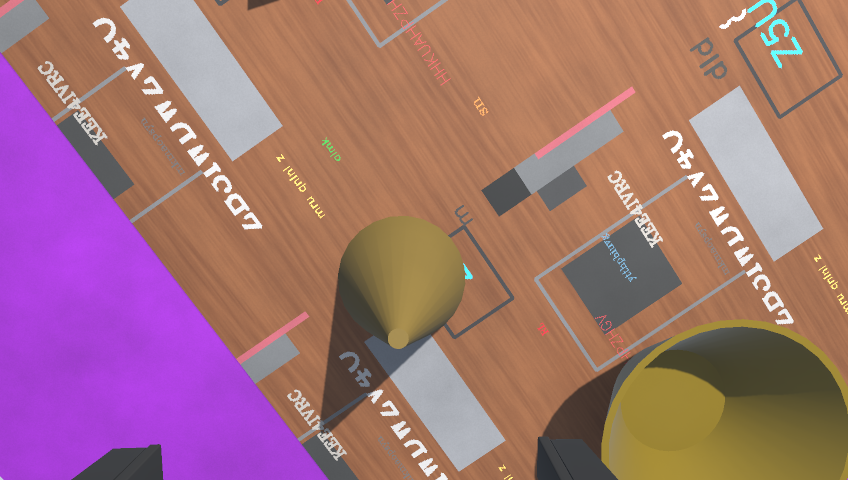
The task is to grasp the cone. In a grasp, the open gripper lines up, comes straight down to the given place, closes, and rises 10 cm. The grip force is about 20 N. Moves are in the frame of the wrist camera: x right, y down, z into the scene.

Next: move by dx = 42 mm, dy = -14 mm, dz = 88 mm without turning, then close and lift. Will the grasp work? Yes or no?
No

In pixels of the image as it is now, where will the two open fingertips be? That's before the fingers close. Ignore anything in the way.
[398, 320] and [593, 317]

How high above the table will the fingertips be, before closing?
84 mm
